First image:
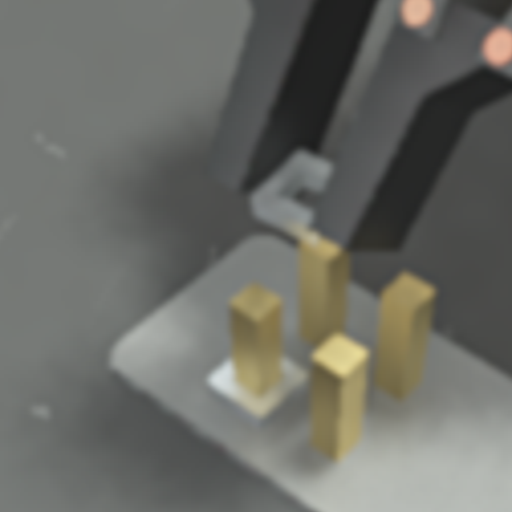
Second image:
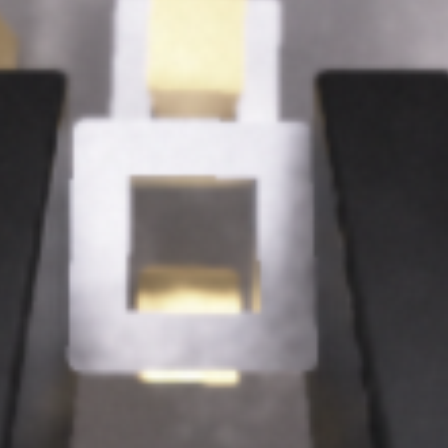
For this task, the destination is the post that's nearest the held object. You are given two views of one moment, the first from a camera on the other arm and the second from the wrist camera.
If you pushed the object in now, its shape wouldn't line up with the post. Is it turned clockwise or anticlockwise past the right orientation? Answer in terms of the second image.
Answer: It's turned anticlockwise past it.
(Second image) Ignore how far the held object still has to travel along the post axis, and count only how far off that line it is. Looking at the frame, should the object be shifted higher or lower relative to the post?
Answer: Lower
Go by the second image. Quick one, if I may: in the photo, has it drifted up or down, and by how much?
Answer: Up, 5 mm
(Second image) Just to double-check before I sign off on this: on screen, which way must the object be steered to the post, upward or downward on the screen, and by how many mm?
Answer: Downward, 5 mm
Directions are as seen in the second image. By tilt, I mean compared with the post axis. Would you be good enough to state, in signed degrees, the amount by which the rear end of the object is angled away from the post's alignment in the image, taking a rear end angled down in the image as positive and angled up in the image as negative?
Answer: -6°
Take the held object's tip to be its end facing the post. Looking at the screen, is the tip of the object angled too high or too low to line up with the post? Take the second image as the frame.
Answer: Too low
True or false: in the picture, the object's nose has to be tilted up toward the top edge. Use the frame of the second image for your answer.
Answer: True
